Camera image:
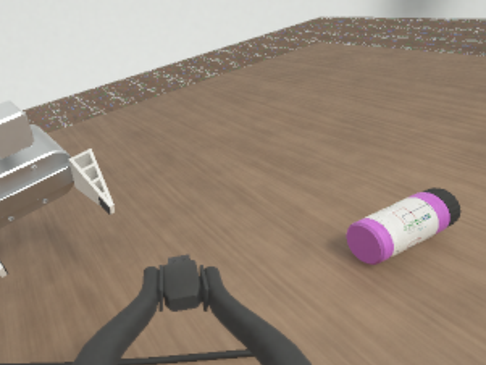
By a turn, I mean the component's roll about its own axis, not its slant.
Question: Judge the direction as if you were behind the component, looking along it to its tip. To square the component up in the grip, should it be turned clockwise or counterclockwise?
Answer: clockwise
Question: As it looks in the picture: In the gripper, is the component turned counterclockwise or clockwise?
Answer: counterclockwise
